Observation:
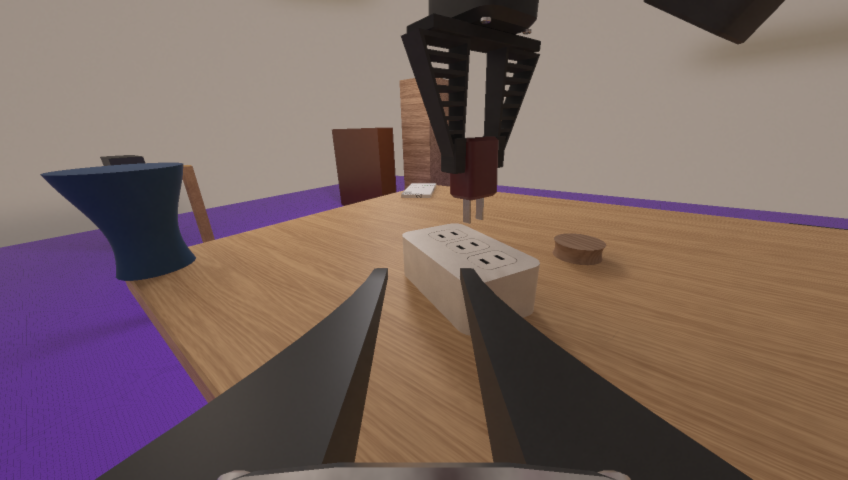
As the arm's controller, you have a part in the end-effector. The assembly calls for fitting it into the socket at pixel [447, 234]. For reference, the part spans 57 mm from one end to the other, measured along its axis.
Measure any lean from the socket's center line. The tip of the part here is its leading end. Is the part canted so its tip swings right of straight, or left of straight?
Right
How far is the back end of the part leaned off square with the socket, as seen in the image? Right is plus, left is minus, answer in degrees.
-1.9°
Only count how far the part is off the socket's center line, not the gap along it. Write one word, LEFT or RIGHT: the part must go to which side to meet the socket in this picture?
LEFT
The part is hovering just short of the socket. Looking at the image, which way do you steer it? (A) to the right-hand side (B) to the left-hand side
B
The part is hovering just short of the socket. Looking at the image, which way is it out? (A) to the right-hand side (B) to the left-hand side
A
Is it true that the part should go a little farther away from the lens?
Yes
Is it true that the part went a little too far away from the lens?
No
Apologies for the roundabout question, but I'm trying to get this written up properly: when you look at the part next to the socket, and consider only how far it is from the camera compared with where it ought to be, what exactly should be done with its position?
Move it farther from the camera
